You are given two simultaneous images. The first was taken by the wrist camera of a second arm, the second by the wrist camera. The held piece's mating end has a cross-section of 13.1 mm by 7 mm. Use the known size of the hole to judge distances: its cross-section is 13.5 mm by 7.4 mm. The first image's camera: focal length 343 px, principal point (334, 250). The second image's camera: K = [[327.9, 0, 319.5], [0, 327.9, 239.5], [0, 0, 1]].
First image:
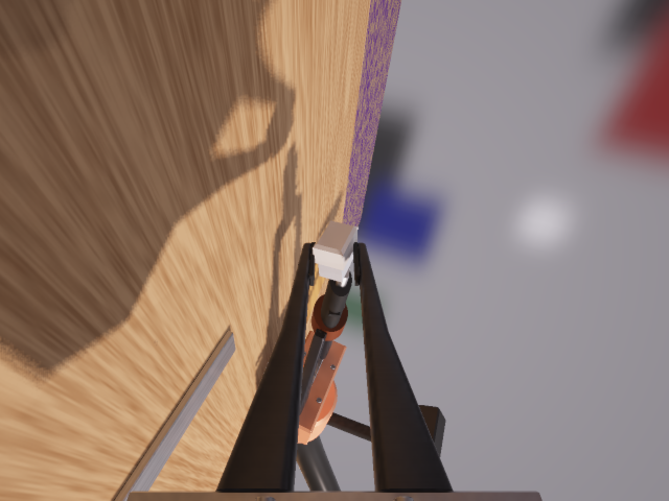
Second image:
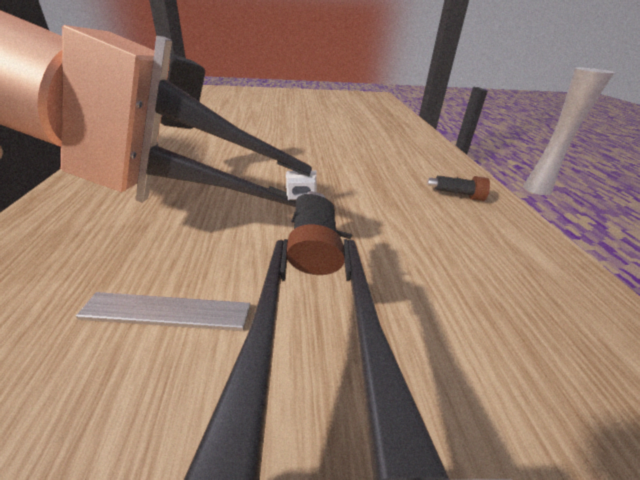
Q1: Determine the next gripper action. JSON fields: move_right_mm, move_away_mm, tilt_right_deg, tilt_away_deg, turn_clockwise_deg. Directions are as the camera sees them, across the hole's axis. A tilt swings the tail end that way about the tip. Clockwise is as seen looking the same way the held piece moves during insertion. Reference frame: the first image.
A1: {"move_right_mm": -3.9, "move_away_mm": -8.9, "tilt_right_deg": 11, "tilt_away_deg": -3, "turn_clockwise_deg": -19}
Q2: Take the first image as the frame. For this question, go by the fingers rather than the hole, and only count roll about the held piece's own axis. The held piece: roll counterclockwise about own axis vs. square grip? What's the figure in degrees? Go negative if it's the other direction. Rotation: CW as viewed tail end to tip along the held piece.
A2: -19
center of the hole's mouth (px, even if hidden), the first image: (336, 267)
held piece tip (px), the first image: (343, 269)
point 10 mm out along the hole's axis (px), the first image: (337, 278)
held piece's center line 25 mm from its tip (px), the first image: (336, 293)
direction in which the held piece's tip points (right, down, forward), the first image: [0.17, -0.65, -0.74]
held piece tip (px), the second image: (315, 196)
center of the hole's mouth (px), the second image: (301, 191)
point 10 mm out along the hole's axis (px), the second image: (301, 196)
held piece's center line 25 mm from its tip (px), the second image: (315, 218)
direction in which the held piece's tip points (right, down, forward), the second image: [-0.01, -0.64, 0.77]
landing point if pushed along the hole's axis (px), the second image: (315, 190)
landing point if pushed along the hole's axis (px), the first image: (343, 255)
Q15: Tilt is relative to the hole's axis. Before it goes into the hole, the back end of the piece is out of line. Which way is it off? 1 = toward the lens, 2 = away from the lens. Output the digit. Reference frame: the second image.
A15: 2
